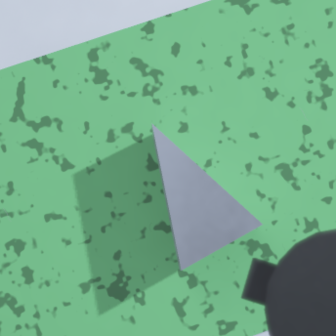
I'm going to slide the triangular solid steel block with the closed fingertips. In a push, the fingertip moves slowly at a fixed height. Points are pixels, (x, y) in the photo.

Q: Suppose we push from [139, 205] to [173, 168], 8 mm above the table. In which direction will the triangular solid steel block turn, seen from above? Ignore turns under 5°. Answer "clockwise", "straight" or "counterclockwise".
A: clockwise
